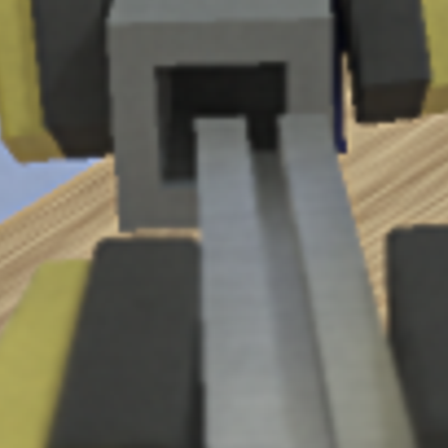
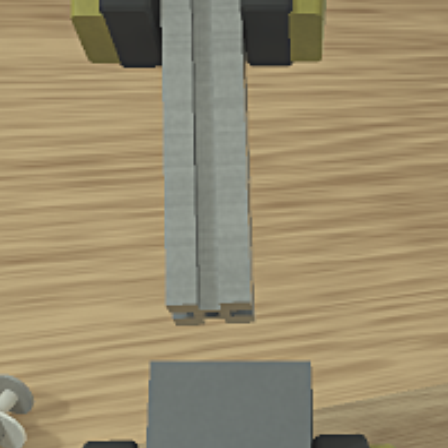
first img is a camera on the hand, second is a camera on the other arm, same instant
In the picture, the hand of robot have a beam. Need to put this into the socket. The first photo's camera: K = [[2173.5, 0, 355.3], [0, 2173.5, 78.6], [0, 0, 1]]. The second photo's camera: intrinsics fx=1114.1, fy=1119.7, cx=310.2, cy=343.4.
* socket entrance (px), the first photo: x=223, y=126
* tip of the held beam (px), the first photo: x=263, y=178
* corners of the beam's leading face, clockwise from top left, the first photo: x=196, y=119, x=326, y=113, x=330, y=237, x=201, y=243
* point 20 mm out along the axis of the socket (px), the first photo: x=216, y=215
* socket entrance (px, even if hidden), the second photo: x=236, y=381
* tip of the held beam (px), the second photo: x=212, y=314
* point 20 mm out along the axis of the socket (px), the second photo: x=240, y=224
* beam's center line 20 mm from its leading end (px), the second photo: x=208, y=160
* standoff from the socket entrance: 0.88 cm
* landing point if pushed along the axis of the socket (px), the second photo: x=209, y=384
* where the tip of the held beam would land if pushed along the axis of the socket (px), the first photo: x=264, y=141

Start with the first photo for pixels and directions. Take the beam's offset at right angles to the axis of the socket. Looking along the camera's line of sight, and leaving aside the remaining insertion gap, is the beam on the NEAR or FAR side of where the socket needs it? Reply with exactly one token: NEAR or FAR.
FAR

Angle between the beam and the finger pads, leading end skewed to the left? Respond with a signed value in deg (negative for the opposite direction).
+2

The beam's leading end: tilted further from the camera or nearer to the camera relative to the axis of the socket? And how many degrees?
further, 4°

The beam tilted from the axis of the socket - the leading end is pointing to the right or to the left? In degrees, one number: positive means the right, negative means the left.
-2

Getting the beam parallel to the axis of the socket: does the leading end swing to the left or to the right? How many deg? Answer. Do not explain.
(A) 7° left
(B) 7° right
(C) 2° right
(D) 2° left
C

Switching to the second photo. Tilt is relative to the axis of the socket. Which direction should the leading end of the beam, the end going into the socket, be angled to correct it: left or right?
left

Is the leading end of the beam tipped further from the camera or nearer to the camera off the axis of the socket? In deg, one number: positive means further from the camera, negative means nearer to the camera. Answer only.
+4
